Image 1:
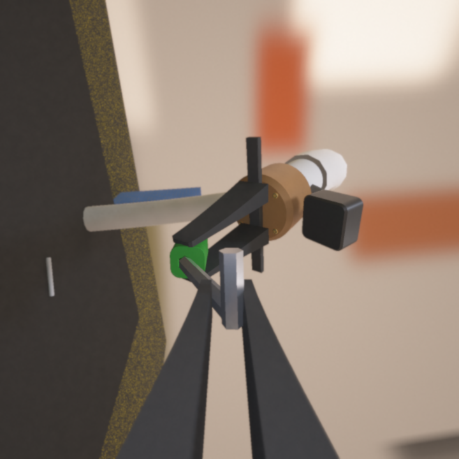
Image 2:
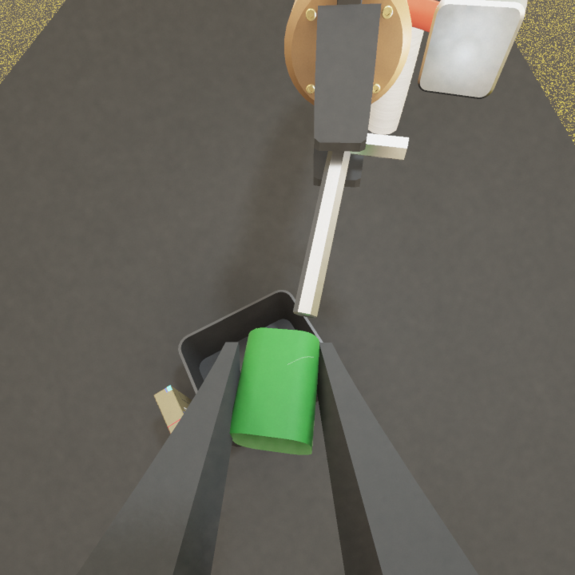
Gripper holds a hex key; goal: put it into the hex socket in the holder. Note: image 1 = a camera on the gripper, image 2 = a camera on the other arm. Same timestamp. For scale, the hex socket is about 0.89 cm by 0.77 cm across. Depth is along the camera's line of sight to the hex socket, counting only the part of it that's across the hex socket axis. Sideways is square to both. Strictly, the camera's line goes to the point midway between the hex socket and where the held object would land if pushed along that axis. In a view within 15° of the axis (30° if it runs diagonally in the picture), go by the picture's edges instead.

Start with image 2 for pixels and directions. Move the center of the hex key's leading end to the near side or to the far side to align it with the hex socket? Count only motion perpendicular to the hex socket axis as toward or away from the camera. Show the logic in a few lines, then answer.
Image 2: tip at (304, 315), hex socket at (286, 347)
Image 1: tip at (184, 263), hex socket at (184, 262)
Let g be the gap along the axis, d the offset away from image 2's camera, and s the offset to the right in image 2
s ≈ 4.7 mm
In image 2 it looks 11.4 mm out along the axis: 0.91 g - 0.41 d + 0.01 s = 11.4
In image 1 it looks 0.2 mm across the axis (right is positive): -0.9 d - 0.44 s = 0.2
Solving: g = 11.3 mm, d = -2.5 mm
So: far side

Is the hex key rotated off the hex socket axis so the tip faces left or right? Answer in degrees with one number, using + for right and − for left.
-5

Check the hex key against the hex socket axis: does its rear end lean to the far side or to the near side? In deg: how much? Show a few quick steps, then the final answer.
Tip at (304, 315)
50 mm back along its center line: (332, 182)
If it were straight, that would be at (316, 214)
The difference has a component of 41.2 px to the near side
At about 2.02 px/mm, that's 41.2 / 2.02 = 20.4 mm
Its rear end leans asin(20.4 / 50) = 24° that way, so its tip points to the far side
So: 24 degrees to the near side
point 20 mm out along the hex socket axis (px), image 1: (179, 277)
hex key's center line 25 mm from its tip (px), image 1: (197, 276)
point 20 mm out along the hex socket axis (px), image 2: (293, 296)
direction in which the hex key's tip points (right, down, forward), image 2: [-0.22, 0.96, -0.17]
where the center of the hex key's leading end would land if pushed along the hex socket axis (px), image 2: (301, 346)
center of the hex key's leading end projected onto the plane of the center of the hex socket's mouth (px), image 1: (187, 255)

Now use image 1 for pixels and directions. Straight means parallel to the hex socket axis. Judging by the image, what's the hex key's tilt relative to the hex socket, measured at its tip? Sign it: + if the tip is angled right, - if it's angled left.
-19°

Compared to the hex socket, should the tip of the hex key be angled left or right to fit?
Right.
